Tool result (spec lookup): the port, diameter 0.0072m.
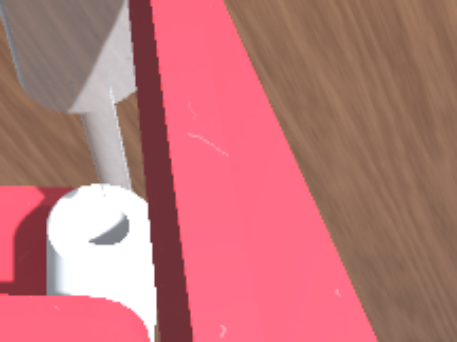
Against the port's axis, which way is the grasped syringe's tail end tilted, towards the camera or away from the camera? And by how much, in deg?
Towards, 6.0 degrees
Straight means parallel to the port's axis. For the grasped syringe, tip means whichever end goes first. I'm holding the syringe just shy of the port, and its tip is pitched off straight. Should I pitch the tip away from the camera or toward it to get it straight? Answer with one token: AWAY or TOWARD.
TOWARD
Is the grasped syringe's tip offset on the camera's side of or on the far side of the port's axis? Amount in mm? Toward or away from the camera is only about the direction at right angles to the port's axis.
Camera's side, 4.9 mm
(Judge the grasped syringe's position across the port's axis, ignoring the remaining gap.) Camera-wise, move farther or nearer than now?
Farther
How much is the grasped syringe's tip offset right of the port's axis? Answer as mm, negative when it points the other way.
1.8
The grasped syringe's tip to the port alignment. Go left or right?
Left
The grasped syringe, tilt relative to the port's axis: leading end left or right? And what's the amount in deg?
Right, 11.3 degrees
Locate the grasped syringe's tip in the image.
(117, 193)
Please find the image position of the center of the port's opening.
(103, 224)
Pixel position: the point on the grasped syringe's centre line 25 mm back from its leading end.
(81, 44)
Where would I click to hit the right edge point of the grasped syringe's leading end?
(132, 192)
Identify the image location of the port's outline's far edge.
(104, 204)
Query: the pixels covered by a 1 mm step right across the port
7.5
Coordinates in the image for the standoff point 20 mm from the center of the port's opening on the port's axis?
(106, 103)
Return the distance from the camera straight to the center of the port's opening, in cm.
18.1 cm
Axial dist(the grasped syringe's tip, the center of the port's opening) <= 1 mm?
No
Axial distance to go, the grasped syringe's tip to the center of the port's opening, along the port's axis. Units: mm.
10.2 mm
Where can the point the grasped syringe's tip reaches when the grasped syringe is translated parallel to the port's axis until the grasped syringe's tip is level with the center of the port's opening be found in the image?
(115, 255)
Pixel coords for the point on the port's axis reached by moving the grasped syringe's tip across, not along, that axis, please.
(104, 164)
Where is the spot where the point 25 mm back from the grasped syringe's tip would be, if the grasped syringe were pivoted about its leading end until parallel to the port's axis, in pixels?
(123, 29)
